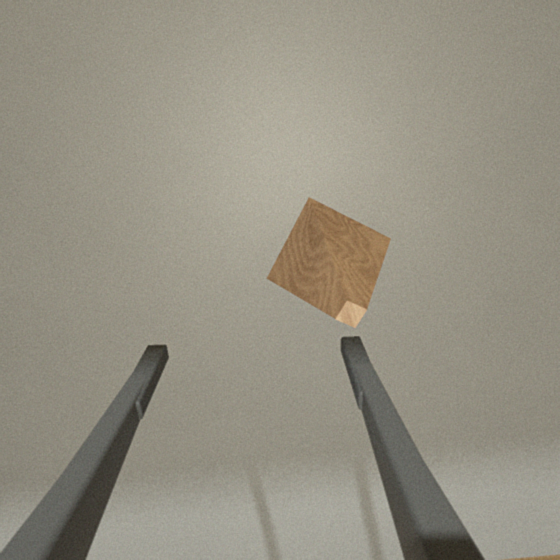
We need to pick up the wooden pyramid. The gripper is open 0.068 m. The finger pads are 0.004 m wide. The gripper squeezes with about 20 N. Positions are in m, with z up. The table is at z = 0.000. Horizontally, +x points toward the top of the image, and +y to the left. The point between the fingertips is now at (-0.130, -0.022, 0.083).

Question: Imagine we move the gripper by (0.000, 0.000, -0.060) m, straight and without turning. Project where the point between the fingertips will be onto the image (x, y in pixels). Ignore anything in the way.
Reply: (258, 286)

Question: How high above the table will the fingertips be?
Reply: 0.023 m

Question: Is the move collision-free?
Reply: No

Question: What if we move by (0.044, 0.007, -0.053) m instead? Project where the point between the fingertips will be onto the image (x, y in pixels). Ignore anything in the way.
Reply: (240, 208)

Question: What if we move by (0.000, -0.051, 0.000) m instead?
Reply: (382, 345)

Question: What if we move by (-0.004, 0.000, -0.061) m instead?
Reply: (259, 292)

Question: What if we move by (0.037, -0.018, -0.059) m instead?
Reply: (292, 220)
